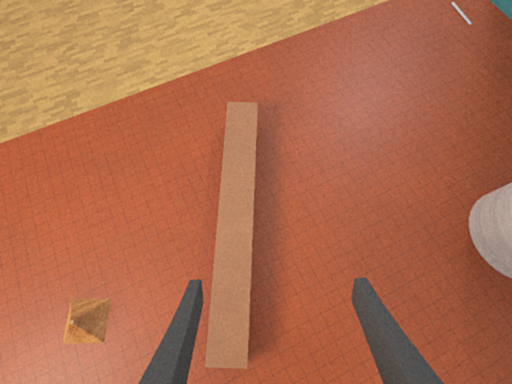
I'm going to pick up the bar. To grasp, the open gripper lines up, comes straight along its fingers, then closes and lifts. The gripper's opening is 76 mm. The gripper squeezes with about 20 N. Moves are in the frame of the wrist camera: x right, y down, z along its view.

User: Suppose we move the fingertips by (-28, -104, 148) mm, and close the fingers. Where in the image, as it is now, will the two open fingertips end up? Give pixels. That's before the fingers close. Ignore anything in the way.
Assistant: (202, 138) and (276, 138)

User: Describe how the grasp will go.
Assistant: It's held firmly, and lifts cleanly.
